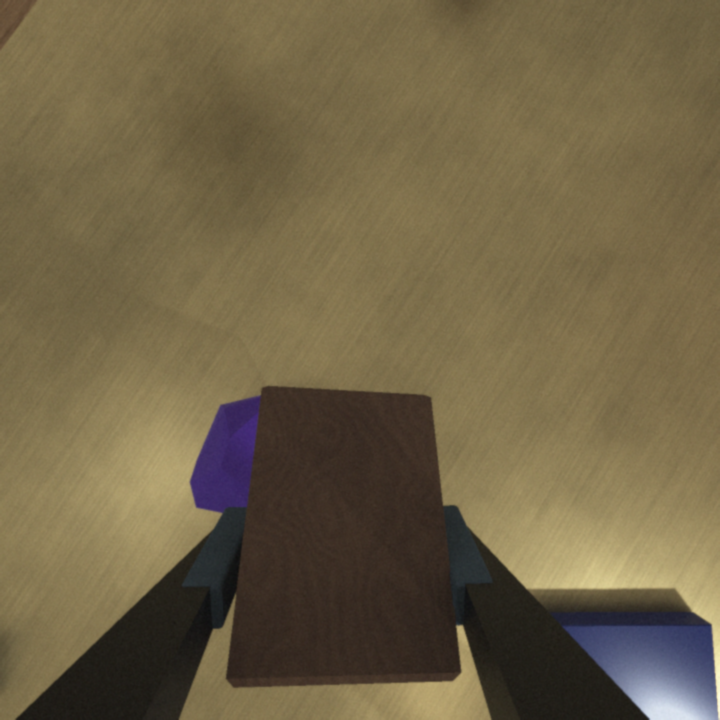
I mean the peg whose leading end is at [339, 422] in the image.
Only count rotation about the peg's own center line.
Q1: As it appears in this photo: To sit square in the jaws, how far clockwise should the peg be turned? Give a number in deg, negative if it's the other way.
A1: -7
